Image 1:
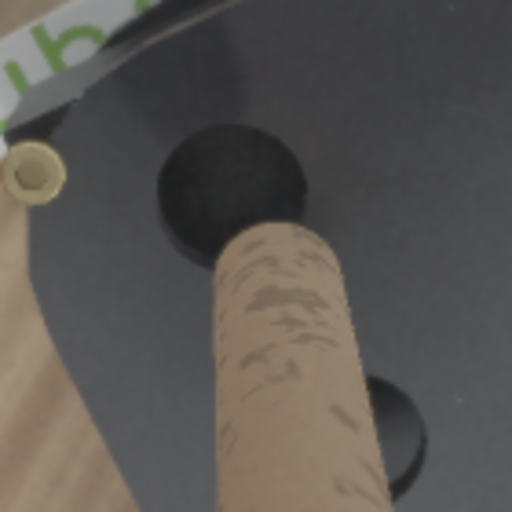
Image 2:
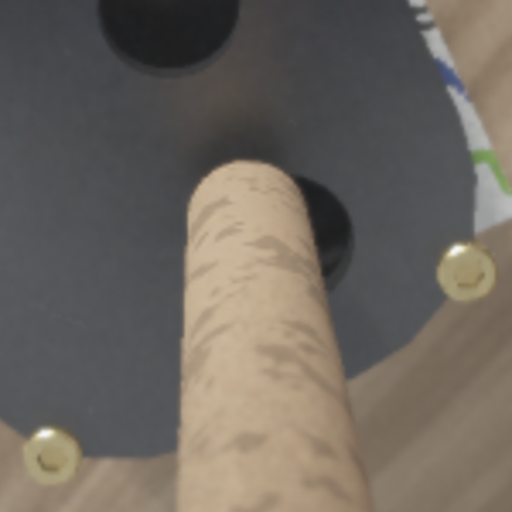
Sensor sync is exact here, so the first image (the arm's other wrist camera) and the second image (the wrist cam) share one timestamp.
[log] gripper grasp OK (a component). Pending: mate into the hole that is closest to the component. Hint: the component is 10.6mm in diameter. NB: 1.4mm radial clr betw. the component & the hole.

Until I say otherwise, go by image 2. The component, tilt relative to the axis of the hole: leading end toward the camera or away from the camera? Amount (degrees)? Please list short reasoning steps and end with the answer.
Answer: If it were straight, the component would be seen about 17° from end-on
It's seen about 14° from end-on
Its tail end leans 17 - 14 = 3° toward the camera, so its leading end points away from the camera
Answer: away, 3°

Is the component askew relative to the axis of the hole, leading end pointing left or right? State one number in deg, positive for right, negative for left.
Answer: 0

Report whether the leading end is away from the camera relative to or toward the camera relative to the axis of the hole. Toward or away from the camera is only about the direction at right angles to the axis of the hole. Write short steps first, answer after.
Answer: Image 2: leading end at (247, 216), hole at (283, 242)
Image 1: leading end at (276, 278), hole at (231, 198)
Let g be the gap along the axis, d the offset away from image 2's camera, and s the offset to the right in image 2
s ≈ -2.9 mm
In image 2 it looks -2.9 mm out along the axis: 0.31 g + 0.95 d + 0.03 s = -2.9
In image 1 it looks 6.7 mm out along the axis: 0.24 g - 0.96 d + 0.15 s = 6.7
Solving: g = 7.8 mm, d = -5.5 mm
Answer: toward
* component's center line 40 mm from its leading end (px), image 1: (300, 483)
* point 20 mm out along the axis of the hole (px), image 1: (232, 261)
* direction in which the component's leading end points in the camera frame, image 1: [0.01, -0.25, 0.97]
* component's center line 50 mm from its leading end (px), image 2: (265, 416)
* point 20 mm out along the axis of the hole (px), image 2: (297, 316)
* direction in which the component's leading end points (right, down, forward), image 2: [0.04, -0.17, 0.99]
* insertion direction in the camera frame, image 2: [0.02, -0.21, 0.98]
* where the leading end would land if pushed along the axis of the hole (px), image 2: (244, 191)
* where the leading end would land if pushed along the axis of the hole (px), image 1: (274, 254)
